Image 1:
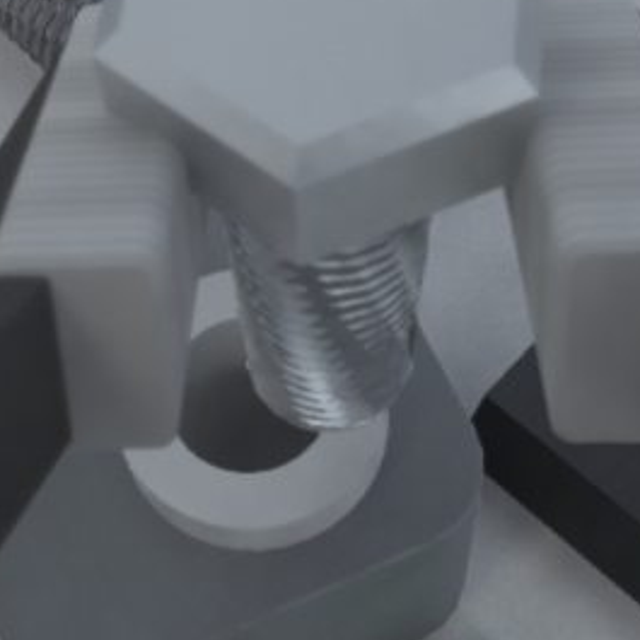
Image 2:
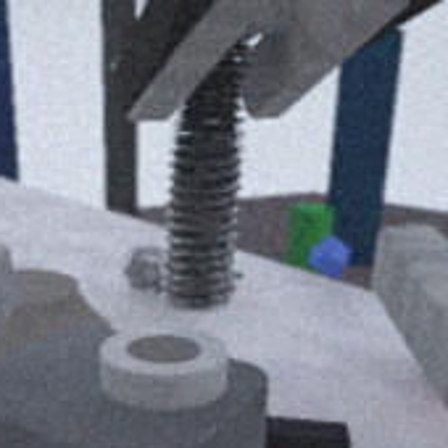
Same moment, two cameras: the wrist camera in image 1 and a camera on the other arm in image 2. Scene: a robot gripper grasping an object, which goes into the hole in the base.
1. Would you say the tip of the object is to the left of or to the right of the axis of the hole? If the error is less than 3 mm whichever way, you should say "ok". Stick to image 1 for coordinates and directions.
Right
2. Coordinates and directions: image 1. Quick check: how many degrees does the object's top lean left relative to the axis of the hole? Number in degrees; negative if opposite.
-1
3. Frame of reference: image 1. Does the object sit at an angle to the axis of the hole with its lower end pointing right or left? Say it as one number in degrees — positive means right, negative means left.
-1
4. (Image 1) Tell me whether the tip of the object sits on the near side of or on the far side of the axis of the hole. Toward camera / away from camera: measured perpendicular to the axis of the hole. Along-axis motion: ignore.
Near side
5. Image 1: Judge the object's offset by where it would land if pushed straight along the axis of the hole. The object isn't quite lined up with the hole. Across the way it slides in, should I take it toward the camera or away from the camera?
away
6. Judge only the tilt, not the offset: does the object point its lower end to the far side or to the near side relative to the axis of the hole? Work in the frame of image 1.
Far side
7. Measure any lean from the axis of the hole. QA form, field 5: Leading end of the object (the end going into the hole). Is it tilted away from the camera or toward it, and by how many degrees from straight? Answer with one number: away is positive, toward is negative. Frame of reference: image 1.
2°
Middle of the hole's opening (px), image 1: (248, 392)
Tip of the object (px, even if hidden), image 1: (328, 355)
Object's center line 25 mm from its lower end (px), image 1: (327, 247)
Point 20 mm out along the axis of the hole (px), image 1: (232, 311)
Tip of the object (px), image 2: (195, 300)
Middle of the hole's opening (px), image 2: (163, 348)
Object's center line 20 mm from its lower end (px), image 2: (202, 209)
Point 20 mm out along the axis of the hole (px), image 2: (164, 259)
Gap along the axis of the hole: 10 mm
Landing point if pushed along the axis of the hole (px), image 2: (194, 341)
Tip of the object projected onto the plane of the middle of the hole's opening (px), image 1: (331, 391)
